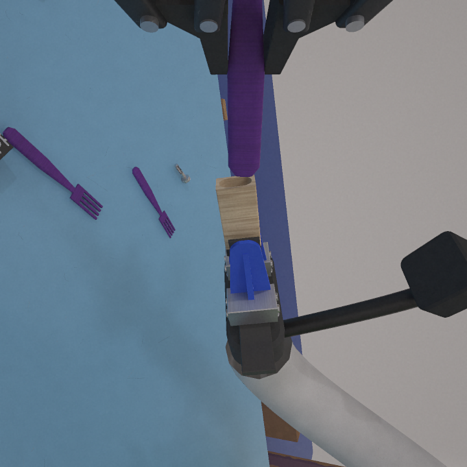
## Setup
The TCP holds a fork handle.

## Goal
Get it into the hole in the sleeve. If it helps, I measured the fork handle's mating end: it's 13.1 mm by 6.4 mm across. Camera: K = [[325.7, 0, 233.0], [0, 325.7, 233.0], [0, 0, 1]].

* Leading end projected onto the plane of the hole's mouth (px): [246, 197]
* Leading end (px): [243, 174]
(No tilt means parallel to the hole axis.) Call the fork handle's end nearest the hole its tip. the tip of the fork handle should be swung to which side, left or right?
right
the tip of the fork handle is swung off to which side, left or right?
left
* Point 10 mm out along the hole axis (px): [232, 162]
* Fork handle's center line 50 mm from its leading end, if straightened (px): [228, 37]
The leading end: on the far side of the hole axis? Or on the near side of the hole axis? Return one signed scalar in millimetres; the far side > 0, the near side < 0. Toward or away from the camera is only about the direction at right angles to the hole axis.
-16.1
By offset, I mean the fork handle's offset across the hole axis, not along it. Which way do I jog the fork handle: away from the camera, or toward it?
away
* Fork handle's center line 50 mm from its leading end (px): [246, 36]
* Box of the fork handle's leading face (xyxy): [234, 172, 253, 177]
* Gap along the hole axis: 11.1 mm
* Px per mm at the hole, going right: 2.1
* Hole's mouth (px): [235, 181]
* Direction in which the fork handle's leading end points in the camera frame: [0.00, 0.80, 0.59]
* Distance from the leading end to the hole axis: 16.6 mm
